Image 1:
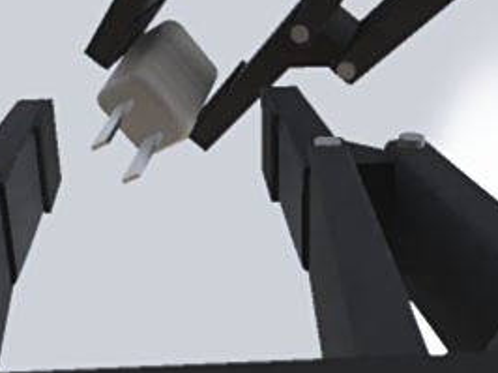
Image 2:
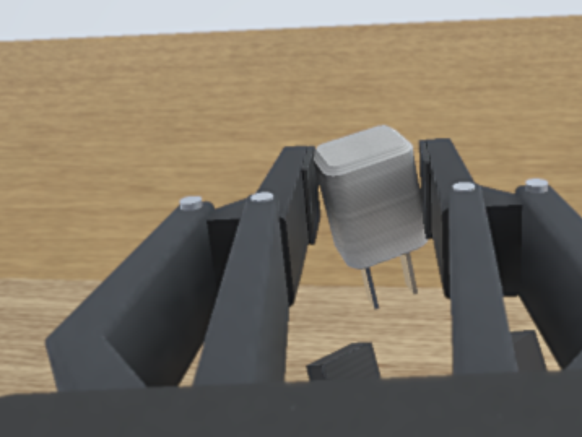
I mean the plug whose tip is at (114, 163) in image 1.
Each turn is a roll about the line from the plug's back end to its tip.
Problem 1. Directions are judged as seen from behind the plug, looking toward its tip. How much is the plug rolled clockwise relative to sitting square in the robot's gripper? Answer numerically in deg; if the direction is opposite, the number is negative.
-20

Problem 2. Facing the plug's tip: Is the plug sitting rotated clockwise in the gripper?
Yes

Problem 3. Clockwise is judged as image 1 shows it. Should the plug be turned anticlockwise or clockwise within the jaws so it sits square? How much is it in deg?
Anticlockwise, 20°
